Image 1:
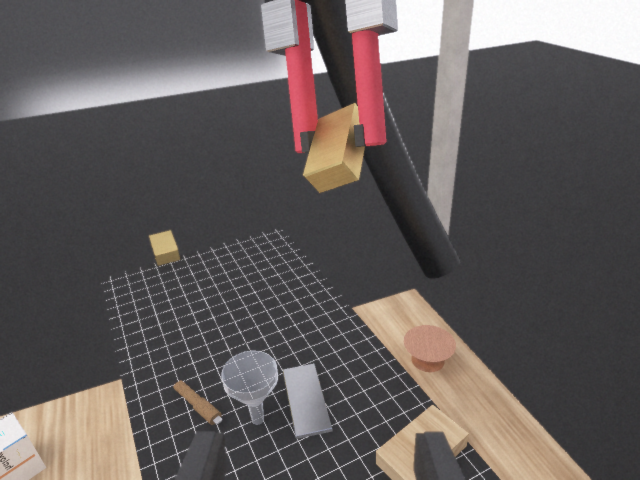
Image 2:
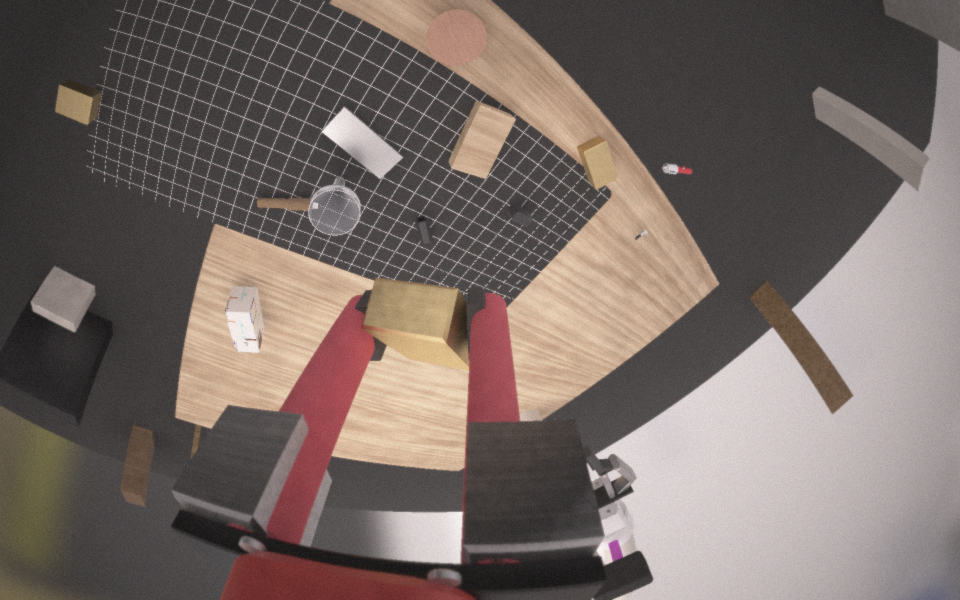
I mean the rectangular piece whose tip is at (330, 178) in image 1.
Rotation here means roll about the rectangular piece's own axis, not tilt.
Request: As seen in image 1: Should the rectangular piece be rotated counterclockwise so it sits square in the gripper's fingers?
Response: No
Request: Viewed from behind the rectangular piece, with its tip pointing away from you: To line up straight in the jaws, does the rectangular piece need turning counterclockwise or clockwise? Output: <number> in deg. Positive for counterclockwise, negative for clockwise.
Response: 11
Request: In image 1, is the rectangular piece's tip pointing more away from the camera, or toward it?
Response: Toward
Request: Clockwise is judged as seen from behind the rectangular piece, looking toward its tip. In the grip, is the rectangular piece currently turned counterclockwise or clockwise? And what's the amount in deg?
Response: 11° clockwise
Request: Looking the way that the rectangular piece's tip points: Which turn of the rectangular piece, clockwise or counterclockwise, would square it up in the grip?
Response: Counterclockwise
